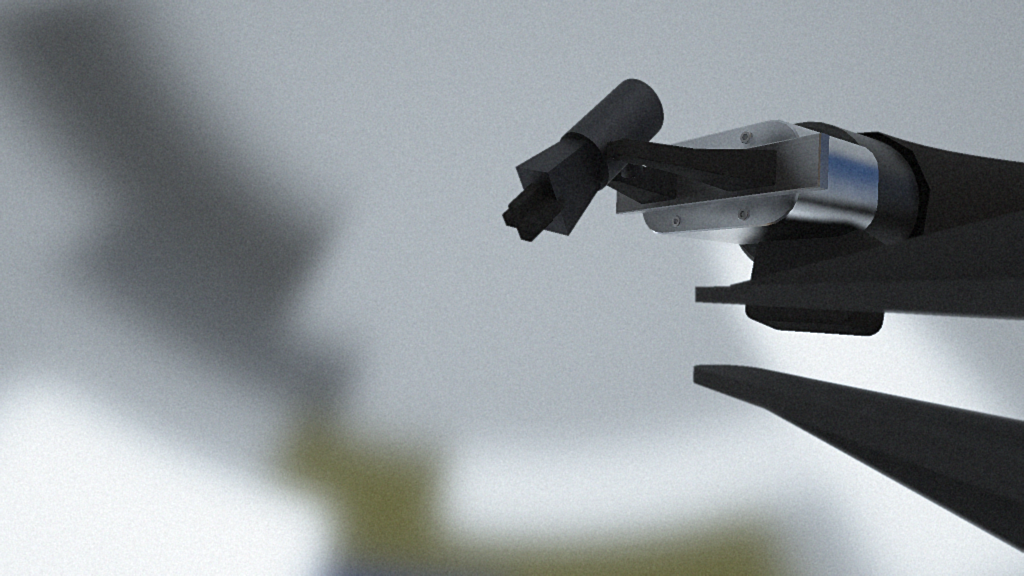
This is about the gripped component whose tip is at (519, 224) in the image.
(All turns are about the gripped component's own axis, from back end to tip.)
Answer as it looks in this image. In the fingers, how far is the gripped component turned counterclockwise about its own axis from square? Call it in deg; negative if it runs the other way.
-20

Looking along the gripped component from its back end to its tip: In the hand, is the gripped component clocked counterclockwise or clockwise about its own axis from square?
Counterclockwise

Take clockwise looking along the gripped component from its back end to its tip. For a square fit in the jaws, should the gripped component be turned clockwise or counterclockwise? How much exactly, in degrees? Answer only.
20° clockwise
